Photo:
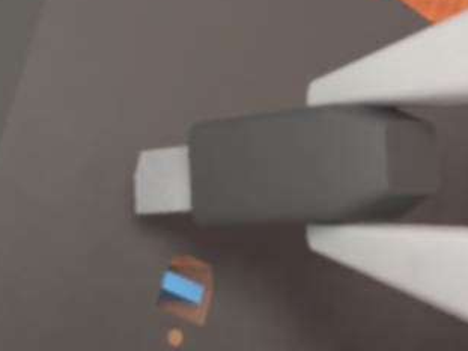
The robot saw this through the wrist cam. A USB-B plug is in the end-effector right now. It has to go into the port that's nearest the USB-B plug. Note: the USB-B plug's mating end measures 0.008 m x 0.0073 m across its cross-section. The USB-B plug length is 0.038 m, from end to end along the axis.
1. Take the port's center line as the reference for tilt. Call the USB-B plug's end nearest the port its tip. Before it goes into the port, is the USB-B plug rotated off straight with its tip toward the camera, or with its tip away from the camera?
It's rotated with its tip toward the camera.
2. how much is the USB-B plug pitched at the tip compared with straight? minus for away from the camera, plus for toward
+3.4°
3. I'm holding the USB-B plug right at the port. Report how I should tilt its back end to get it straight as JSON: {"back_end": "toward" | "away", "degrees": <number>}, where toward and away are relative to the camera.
{"back_end": "toward", "degrees": 3.4}
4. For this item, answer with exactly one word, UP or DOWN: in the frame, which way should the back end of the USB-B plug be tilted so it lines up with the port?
DOWN
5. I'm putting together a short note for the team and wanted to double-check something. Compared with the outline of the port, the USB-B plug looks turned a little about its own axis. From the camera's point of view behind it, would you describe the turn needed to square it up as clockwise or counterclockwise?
Clockwise
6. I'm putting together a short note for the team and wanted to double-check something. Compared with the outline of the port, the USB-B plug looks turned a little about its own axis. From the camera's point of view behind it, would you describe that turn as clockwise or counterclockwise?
Counterclockwise
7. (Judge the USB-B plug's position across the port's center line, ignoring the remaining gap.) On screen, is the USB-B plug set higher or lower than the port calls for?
higher
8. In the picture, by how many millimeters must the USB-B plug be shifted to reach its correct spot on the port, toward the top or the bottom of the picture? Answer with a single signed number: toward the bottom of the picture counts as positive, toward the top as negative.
+13.0 mm
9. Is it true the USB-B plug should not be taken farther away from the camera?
No
